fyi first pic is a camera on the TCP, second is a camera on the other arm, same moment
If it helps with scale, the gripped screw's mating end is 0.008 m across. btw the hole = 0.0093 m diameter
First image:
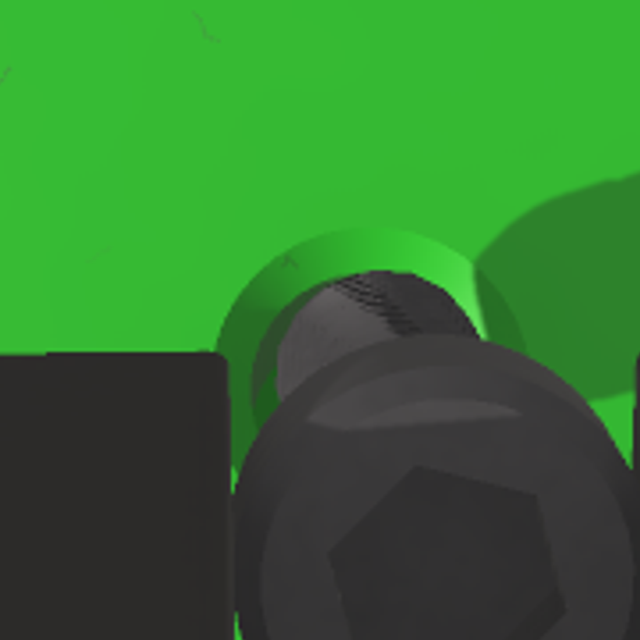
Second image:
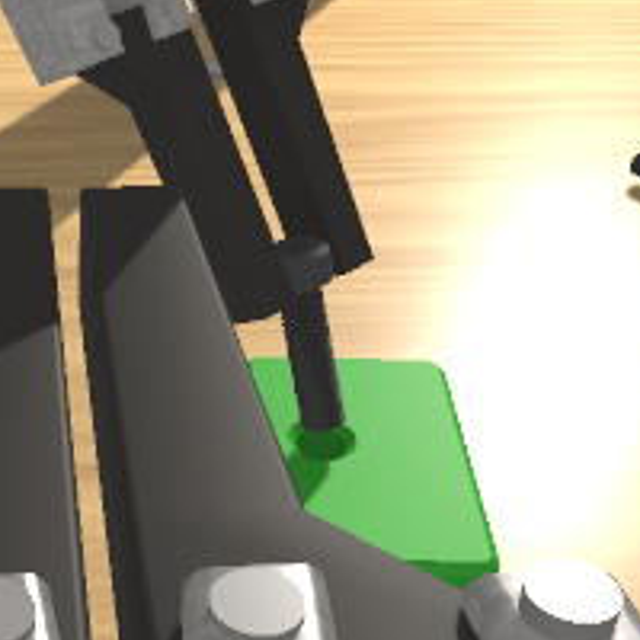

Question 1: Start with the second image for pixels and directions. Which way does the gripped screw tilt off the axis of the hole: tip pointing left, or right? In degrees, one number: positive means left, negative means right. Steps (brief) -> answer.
Tip at (323, 422)
30 mm back along its center line: (294, 264)
If it were straight, that would be at (339, 276)
The difference has a component of 46.2 px left
At about 6.07 px/mm, that's 46.2 / 6.07 = 7.6 mm
Its back end leans asin(7.6 / 30) = 15° that way, so its tip points right
Answer: -15

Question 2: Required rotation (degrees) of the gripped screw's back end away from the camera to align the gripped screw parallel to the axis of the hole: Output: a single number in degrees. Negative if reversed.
-9

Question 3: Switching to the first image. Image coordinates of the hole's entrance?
(371, 386)

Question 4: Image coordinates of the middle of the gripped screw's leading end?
(380, 371)

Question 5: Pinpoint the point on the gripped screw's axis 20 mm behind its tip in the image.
(417, 486)

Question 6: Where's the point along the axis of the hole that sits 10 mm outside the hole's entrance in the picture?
(380, 354)

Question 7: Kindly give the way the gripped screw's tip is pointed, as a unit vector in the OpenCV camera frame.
[-0.10, -0.23, 0.97]

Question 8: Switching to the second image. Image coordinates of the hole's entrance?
(322, 438)

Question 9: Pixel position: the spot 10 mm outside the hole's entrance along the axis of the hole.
(326, 392)

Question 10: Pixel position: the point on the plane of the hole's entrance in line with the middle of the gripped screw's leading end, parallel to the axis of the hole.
(321, 439)

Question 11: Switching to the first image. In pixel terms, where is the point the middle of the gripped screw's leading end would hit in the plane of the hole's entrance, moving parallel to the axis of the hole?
(377, 382)

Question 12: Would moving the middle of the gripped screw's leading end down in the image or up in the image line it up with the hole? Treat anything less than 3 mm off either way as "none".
none

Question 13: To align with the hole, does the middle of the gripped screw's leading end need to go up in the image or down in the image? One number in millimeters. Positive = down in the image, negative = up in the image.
0.1
